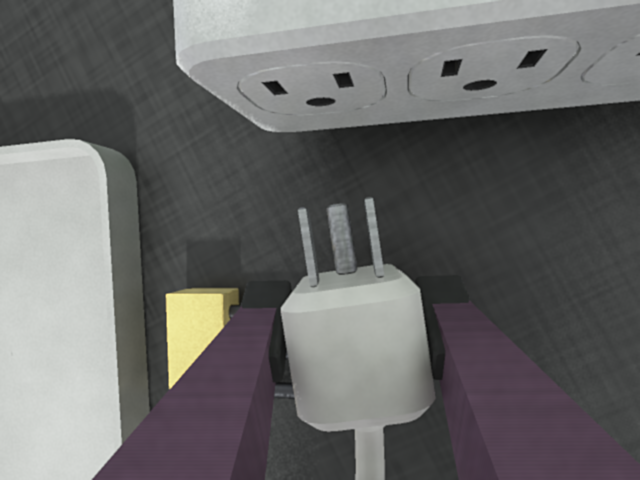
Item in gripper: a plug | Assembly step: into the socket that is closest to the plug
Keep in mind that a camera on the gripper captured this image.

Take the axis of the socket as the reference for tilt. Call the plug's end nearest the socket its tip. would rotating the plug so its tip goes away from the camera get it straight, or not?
yes

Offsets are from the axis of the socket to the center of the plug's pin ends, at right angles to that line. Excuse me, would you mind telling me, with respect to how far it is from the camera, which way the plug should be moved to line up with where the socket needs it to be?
Nearer the camera

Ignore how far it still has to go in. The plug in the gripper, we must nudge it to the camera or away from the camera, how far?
To the camera, 6 mm.

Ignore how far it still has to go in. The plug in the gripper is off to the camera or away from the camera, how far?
Away from the camera, 6 mm.

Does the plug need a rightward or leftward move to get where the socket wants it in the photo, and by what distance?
Leftward, 3 mm

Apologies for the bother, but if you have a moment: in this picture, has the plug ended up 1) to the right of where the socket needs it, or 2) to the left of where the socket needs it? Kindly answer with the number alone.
1

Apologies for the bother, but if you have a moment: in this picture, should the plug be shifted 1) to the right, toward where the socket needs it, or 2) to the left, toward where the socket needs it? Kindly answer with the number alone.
2

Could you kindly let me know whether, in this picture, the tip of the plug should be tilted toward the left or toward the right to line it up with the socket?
The tip should be tilted toward the right.
